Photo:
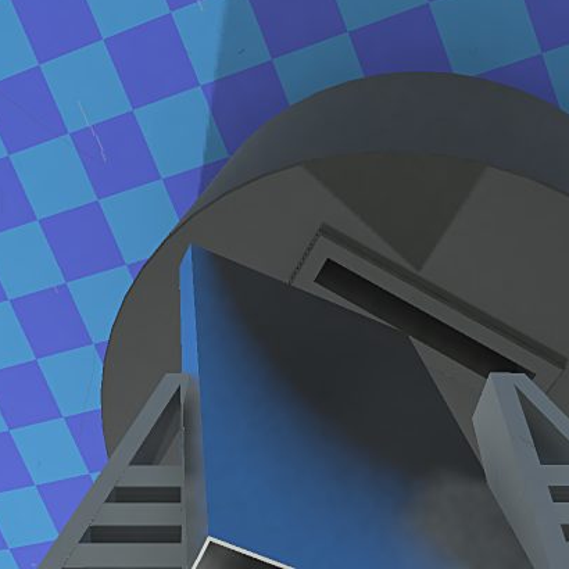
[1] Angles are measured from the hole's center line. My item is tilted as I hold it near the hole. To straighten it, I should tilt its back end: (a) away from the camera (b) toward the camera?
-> a

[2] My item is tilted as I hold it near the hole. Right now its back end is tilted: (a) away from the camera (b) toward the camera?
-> b

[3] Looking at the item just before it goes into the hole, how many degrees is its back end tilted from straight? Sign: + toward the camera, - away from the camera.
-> +6°

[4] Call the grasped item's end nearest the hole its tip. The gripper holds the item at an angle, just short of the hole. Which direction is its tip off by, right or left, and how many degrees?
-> Left, 16 degrees

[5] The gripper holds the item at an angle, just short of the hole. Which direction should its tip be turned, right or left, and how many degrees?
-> Right, 16 degrees

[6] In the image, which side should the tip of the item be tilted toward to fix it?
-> Right

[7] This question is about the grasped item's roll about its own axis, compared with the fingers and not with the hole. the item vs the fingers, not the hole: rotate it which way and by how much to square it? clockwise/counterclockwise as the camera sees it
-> counterclockwise, 23°

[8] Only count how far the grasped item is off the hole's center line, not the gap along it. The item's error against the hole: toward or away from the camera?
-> Toward

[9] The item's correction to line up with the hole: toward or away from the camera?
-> Away

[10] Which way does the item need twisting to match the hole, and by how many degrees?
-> Clockwise, 2°

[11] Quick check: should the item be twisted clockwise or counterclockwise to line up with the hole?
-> clockwise

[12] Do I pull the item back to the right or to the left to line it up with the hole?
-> right
